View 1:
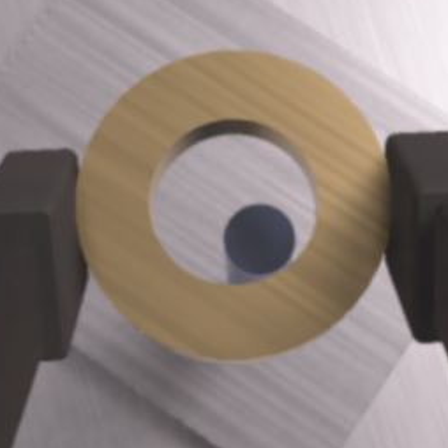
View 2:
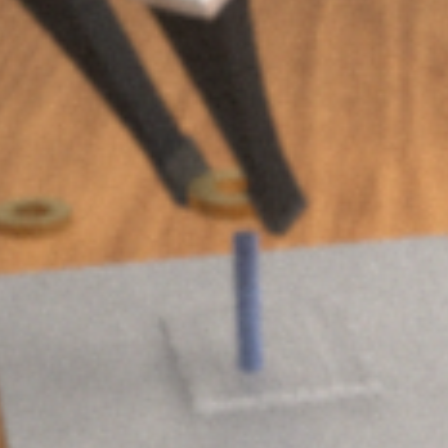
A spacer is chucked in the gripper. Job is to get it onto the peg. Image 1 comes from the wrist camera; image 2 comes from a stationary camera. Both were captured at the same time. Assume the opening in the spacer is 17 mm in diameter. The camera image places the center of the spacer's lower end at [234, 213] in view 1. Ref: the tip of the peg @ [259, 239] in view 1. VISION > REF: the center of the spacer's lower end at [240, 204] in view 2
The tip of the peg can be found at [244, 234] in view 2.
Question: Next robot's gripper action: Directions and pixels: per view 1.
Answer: It's lined up and straight, so push it straight on.
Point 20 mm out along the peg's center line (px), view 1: [262, 200]
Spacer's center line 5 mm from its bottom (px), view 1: [233, 202]
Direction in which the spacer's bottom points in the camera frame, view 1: [0.01, 0.19, 0.98]
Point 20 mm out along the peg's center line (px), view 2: [242, 172]
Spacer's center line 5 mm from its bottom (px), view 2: [239, 188]
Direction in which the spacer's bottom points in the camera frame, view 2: [0.00, 0.87, 0.50]
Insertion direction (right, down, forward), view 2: [0.00, 0.87, 0.50]
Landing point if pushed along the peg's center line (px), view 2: [241, 231]
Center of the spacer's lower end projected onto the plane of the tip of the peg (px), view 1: [234, 229]
